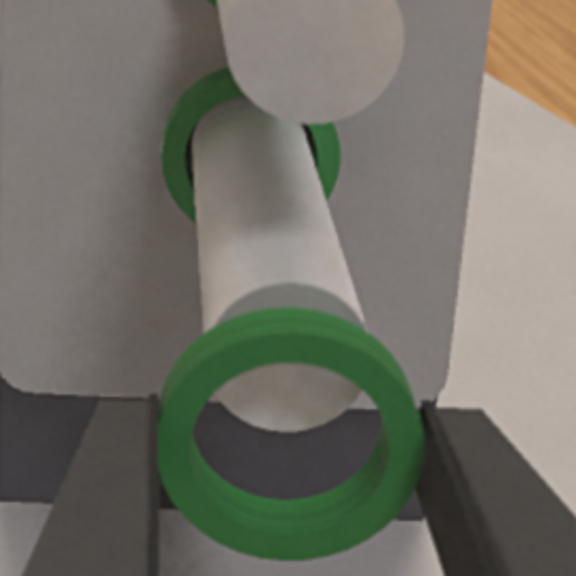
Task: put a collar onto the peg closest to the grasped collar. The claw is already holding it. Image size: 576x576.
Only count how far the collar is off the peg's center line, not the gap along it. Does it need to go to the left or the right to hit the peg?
right
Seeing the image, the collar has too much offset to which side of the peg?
The left
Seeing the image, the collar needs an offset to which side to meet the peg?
The right
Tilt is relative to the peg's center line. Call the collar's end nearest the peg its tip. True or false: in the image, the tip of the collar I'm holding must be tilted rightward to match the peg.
False
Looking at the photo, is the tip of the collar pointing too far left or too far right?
It's pointing too far right.
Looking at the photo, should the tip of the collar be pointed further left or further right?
It should be pointed further left.
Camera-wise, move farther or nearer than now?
Nearer
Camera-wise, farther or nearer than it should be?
Farther
